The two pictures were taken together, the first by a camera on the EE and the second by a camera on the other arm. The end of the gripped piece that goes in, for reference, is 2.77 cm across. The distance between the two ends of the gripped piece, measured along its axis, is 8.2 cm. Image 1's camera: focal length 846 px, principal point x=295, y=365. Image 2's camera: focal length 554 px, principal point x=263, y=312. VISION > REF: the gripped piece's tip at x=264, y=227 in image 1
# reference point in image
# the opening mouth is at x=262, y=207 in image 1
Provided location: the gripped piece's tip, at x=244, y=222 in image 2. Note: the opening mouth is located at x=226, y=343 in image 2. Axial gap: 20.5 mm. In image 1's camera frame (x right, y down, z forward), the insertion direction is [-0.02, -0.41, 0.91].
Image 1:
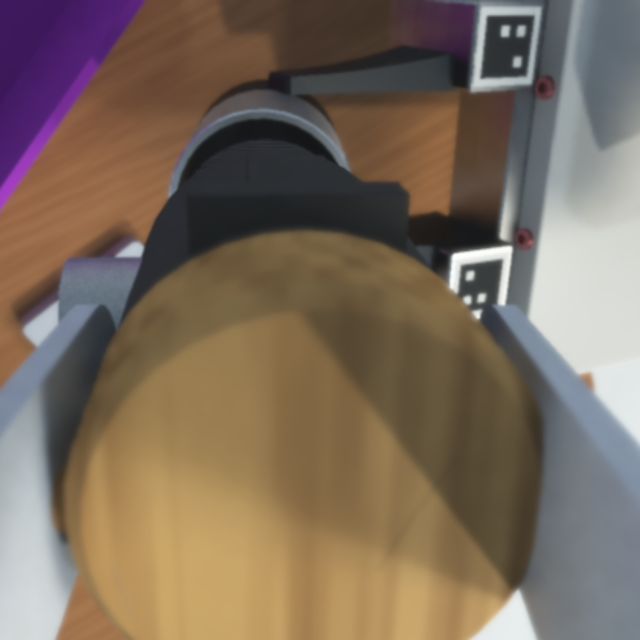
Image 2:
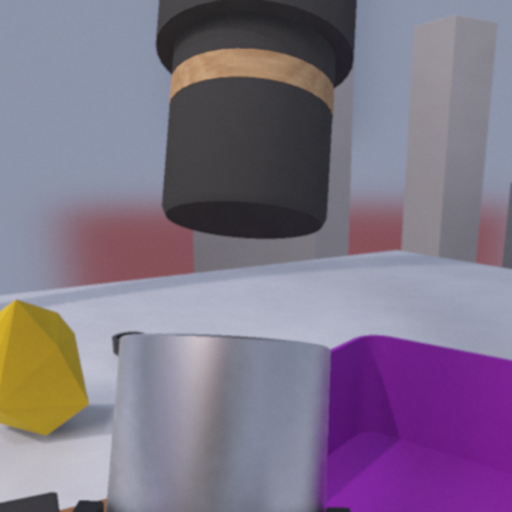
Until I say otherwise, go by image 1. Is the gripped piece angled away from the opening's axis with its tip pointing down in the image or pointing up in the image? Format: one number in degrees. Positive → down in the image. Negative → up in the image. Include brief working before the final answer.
Tip at x=264, y=227
50 mm back along its center line: x=285, y=348
If it were straight, that would be at x=256, y=354
The difference has a component of 5.0 px up in the image
At about 8.83 px/mm, that's 5.0 / 8.83 = 0.6 mm
Its rear end leans asin(0.6 / 50) = 1° that way, so its tip points down in the image
Answer: 1
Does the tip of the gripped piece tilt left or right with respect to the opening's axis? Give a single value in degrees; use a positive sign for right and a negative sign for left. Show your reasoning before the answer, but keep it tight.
Tip at x=264, y=227
50 mm back along its center line: x=285, y=348
If it were straight, that would be at x=256, y=354
The difference has a component of 29.0 px right
At about 9.62 px/mm, that's 29.0 / 9.62 = 3.0 mm
Its rear end leans asin(3.0 / 50) = 3° that way, so its tip points left
Answer: -3
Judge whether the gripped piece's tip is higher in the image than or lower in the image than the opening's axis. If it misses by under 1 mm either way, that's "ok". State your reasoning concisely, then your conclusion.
Tip at x=264, y=227, opening at x=262, y=207
Gap along the axis ≈ 20.5 mm
Pushed straight in, it lands at x=266, y=197
Its miss has a component of 9.8 px up in the image
Scale that way ≈ 5.49 px/mm
Offset = 9.8 / 5.49 = 1.8 mm
Answer: Higher
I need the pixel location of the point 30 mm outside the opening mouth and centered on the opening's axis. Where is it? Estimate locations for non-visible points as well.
x=258, y=256
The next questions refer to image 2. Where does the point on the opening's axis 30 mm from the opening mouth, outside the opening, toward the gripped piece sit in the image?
x=236, y=169
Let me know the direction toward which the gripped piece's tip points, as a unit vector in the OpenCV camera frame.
[-0.06, 1.00, -0.07]
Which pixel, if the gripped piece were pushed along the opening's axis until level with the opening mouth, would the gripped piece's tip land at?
x=237, y=344
